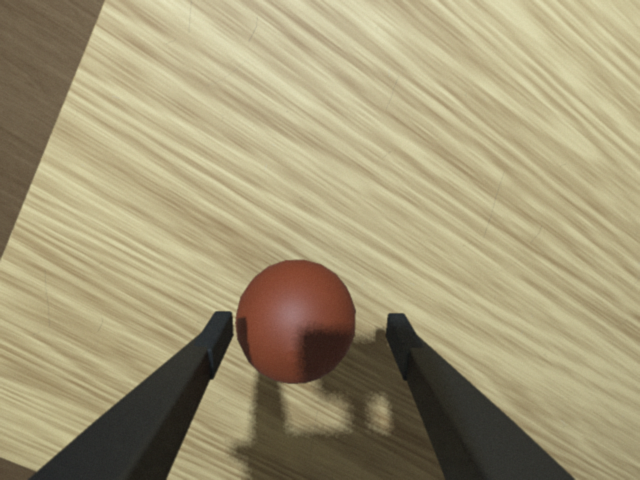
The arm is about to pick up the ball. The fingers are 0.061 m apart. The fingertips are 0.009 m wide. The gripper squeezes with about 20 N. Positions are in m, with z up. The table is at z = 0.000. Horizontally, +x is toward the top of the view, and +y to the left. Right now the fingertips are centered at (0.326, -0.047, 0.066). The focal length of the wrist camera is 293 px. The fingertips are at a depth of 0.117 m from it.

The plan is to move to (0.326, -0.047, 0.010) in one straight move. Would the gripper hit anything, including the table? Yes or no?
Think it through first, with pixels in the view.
Path of the gripper's tip: (310, 324) to (311, 273)
Height above the table: 0.066 m to 0.010 m
After 0.019 m, a finger hits the ball at (244, 312).
Answer: Yes

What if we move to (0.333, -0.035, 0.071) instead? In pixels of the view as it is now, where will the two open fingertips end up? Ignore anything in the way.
(197, 312) and (360, 314)

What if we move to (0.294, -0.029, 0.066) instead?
(195, 390) and (339, 391)

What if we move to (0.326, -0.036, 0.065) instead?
(207, 323) and (359, 324)
